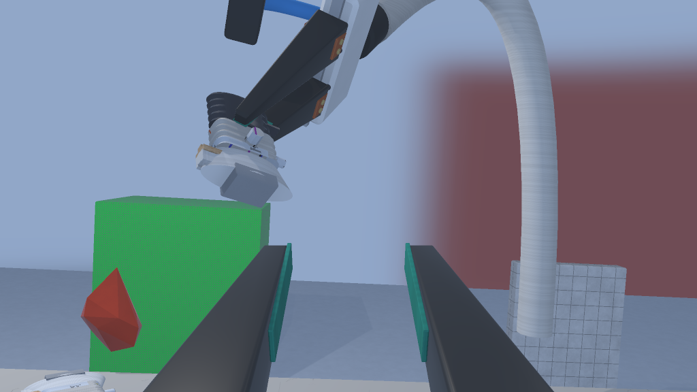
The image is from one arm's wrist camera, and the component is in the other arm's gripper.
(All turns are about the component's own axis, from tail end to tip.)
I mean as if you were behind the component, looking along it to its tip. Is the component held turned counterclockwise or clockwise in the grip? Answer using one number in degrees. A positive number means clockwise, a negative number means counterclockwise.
-20

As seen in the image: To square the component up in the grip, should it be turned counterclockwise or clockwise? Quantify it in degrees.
counterclockwise, 20°

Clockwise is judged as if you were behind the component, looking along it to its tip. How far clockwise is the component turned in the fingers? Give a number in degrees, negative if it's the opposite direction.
-20
